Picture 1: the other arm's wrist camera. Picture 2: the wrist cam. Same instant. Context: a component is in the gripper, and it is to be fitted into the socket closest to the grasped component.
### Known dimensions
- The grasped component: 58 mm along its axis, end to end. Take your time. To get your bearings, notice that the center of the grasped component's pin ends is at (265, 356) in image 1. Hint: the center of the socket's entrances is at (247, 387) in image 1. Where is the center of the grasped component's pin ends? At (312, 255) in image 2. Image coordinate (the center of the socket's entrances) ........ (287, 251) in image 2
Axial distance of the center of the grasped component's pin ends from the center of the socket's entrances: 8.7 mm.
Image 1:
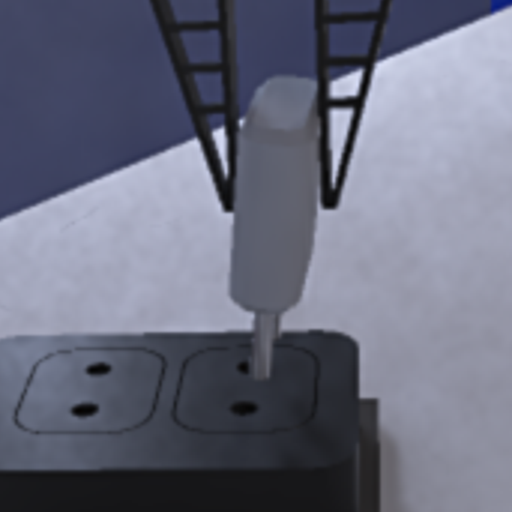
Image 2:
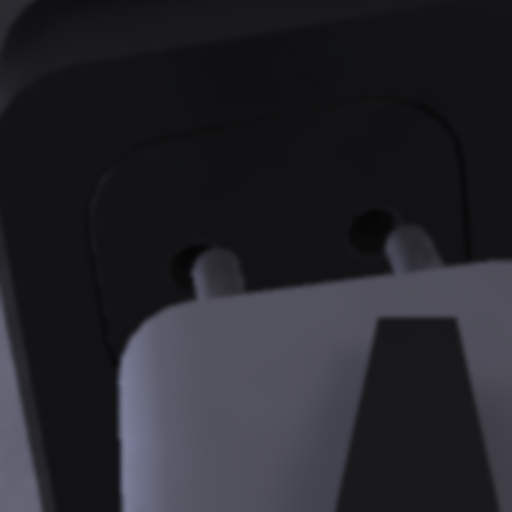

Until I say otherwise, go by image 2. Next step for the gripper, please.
Swing the component's back end 7 degrees further from the camera, pivoting on its tip. Turn it 4 degrees anticlockwise, as seen from its back end. Move the component 2 mm to the left and 4 mm further from the camera. Then slide it straight in.
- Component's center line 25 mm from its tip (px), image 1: (273, 253)
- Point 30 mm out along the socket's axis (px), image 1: (240, 265)
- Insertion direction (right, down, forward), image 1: [0.07, 0.84, 0.53]
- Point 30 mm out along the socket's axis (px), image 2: (336, 440)
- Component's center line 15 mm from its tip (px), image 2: (337, 328)
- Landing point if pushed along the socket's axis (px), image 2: (299, 210)
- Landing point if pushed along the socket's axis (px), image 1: (266, 390)
